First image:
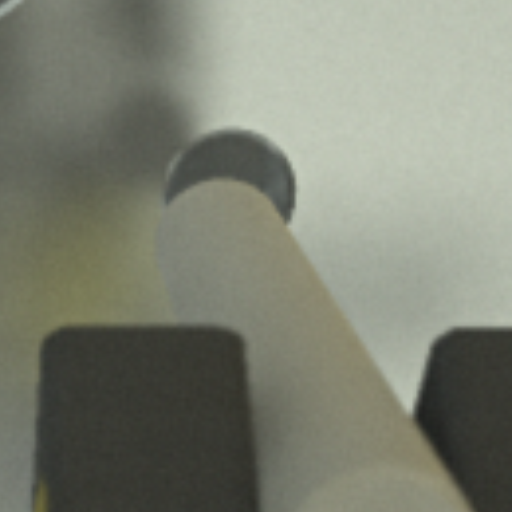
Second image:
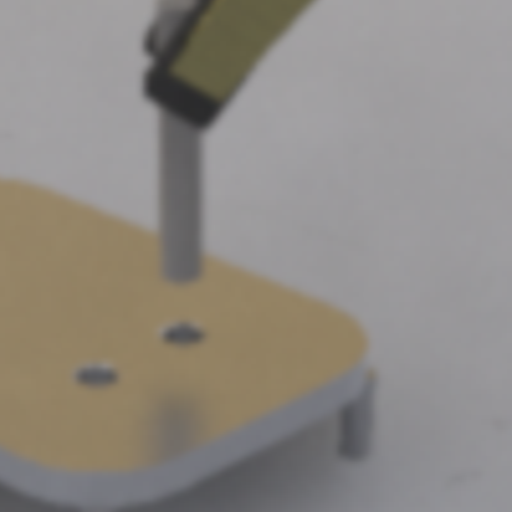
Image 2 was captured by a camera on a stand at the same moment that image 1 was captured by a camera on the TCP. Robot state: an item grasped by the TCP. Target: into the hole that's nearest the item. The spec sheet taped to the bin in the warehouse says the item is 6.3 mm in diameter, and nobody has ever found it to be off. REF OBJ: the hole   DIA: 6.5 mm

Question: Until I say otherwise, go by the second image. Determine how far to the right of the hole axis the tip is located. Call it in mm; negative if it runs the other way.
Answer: -0.5

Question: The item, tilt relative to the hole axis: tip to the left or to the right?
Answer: right

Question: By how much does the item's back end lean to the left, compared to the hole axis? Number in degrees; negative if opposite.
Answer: 2

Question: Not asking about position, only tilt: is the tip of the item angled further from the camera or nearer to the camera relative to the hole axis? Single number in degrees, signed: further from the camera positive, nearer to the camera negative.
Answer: 4

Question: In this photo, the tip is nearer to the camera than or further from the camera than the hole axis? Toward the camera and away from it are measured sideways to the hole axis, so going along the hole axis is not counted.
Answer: nearer

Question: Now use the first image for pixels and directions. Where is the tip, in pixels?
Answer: [218, 242]

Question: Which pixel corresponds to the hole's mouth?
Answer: [228, 196]

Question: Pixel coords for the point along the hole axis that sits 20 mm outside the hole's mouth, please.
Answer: [309, 305]

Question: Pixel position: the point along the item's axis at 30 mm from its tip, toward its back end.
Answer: [310, 425]

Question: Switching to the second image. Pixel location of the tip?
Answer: [181, 274]

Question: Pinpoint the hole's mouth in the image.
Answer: [183, 333]

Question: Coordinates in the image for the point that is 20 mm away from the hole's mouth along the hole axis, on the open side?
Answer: [186, 212]

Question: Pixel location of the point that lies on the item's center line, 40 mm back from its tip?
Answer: [177, 28]

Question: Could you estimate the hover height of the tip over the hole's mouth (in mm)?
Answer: 11.0 mm

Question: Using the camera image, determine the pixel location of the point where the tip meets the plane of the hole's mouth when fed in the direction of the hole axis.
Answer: [179, 341]

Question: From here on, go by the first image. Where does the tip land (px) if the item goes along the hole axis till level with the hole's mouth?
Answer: [181, 187]
